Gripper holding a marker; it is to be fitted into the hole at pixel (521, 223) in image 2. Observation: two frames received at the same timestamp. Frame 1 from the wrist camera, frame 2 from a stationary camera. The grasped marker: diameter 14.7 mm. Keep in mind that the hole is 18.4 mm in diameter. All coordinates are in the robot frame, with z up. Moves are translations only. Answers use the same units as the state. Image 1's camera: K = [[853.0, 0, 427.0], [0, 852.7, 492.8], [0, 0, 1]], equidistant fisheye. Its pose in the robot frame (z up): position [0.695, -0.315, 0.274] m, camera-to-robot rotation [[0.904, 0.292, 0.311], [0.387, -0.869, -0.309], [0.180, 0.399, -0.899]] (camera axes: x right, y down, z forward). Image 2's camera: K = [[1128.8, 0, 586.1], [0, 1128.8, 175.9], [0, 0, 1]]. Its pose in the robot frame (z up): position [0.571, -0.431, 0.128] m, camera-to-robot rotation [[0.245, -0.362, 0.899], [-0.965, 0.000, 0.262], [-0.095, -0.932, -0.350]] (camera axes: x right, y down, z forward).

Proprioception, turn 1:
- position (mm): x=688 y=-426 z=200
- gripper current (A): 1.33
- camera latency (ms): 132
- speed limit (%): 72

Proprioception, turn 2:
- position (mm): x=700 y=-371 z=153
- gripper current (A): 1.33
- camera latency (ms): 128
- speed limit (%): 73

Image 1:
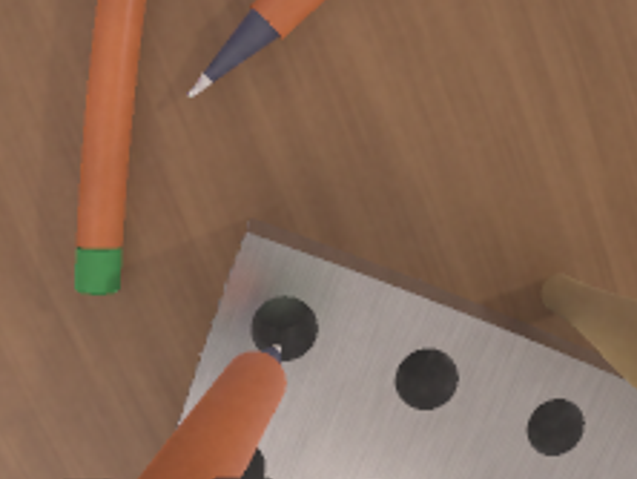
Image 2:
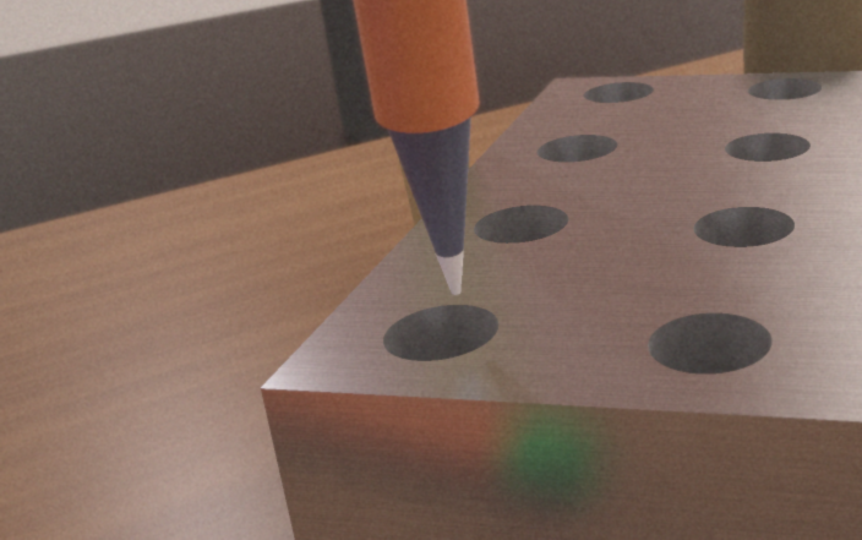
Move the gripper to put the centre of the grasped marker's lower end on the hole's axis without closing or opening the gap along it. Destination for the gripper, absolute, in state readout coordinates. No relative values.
x=743 y=-367 z=153
